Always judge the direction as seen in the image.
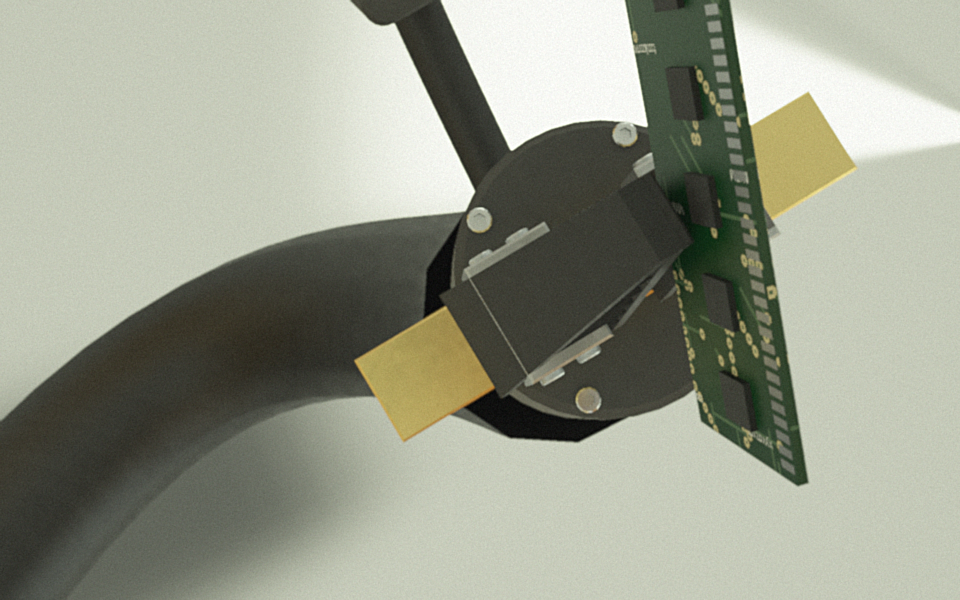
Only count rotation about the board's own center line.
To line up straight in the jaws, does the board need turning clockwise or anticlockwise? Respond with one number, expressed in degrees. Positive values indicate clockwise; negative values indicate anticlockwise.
-17
